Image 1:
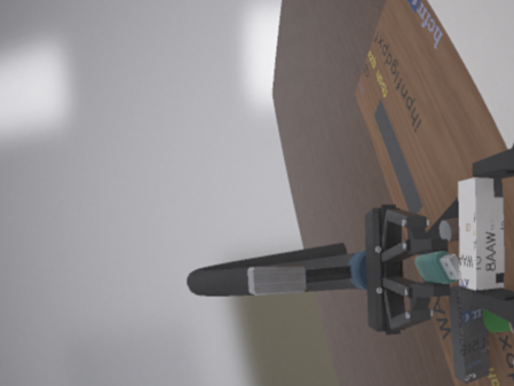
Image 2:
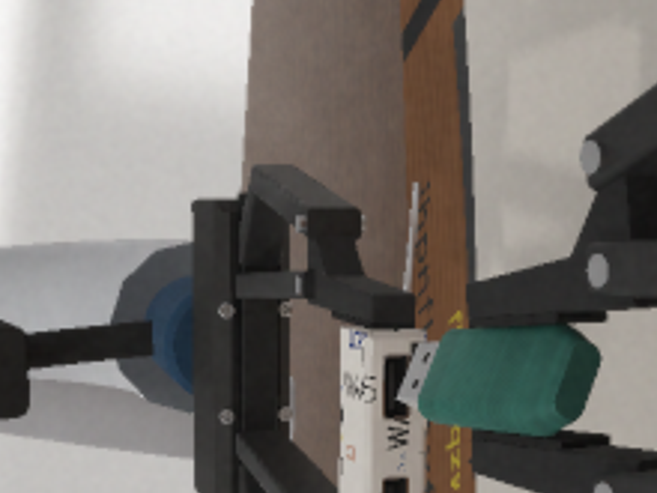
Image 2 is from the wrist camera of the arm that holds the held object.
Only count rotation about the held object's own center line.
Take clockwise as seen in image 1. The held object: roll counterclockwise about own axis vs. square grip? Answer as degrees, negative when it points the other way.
27.1
